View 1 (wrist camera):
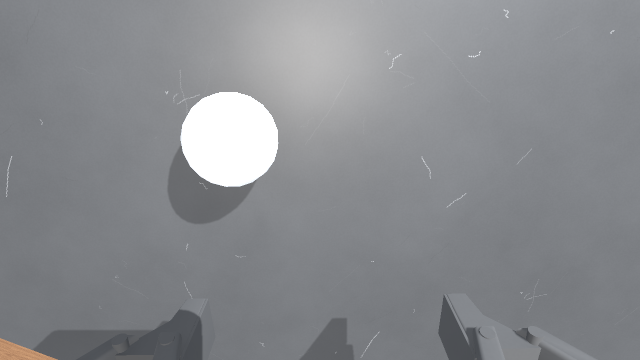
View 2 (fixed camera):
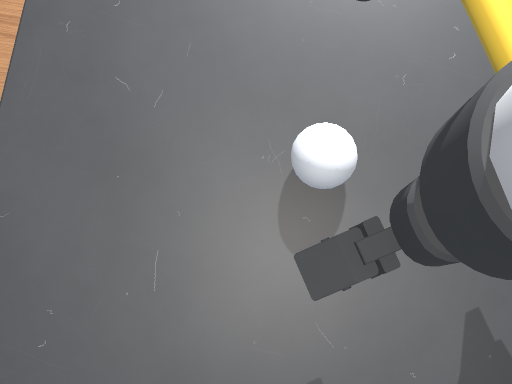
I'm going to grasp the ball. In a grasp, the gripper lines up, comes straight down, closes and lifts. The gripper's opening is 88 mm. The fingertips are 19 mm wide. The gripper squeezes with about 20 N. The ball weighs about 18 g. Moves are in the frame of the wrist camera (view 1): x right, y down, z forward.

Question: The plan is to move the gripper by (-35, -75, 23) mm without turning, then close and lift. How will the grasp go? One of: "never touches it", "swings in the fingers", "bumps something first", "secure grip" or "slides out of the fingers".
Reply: secure grip

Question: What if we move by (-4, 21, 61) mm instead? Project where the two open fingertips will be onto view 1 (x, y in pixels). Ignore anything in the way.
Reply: (239, 311) and (395, 308)
